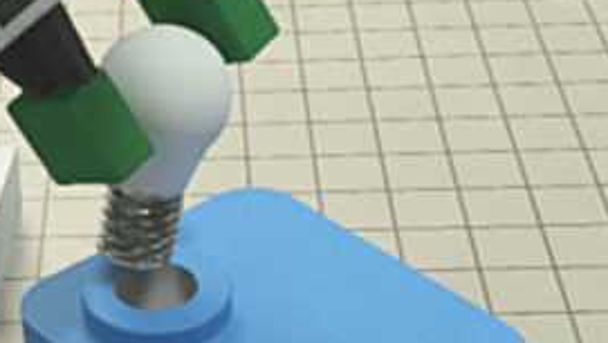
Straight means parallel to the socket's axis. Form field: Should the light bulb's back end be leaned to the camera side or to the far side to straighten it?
The back end should be leaned 13° to the camera side.

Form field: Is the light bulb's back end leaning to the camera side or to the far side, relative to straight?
The back end leans 13° to the far side.

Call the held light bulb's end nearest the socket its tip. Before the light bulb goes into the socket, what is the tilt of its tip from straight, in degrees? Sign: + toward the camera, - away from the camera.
+13°

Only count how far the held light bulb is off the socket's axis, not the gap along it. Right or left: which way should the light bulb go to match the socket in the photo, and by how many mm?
Right, 3.7 mm

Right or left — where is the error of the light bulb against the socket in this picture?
Left

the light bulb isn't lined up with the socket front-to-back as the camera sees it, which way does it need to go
forward, toward the camera

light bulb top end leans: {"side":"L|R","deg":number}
{"side":"R","deg":12}
